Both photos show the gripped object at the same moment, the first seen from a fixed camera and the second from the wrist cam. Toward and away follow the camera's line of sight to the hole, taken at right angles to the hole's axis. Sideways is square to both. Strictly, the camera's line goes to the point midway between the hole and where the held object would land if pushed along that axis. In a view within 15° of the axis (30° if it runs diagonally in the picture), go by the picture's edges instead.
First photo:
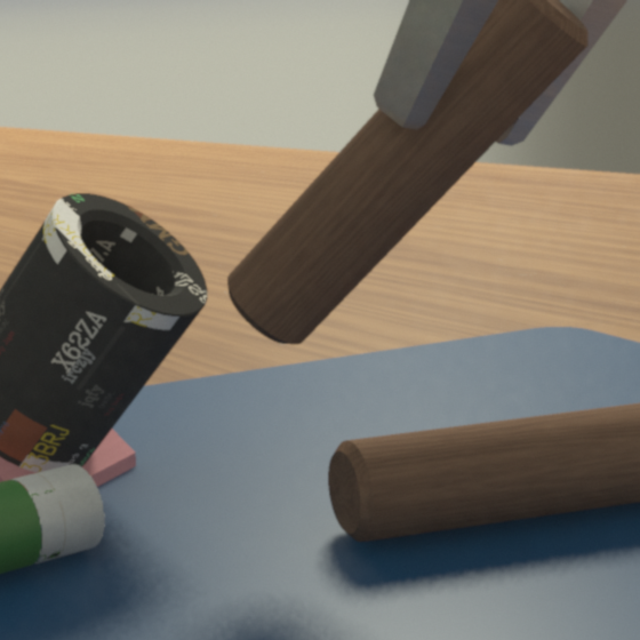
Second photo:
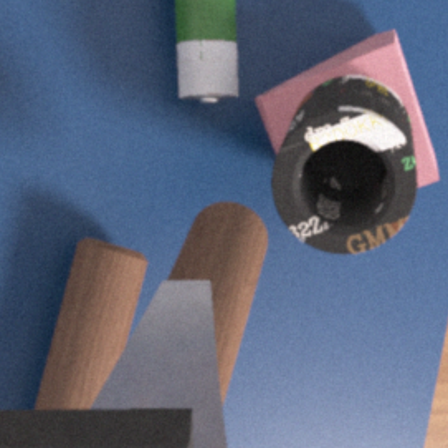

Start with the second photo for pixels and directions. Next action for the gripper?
Tilt the gripped object's back end 6.9 degrees closer to the camera, pivoting on its leading end. Move the gripped object 25.9 mm right and 19.5 mm closer to the camera. Then slide it straight in.
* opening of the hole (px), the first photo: [132, 251]
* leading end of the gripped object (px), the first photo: [260, 314]
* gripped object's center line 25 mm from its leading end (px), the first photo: [337, 231]
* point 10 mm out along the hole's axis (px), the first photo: [155, 218]
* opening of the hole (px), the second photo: [343, 185]
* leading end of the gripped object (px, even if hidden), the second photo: [230, 234]
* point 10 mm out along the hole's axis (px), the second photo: [342, 196]
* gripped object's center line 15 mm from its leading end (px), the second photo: [221, 260]
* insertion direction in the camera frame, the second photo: [0.12, -0.48, 0.87]
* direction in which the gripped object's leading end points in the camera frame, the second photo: [0.13, -0.58, 0.80]
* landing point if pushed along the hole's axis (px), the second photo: [236, 220]
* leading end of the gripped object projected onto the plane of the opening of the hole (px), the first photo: [231, 351]

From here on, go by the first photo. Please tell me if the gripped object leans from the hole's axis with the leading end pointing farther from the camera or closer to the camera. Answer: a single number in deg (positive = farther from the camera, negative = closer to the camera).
-5.1

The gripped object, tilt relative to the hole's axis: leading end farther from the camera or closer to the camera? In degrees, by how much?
5.1 degrees closer
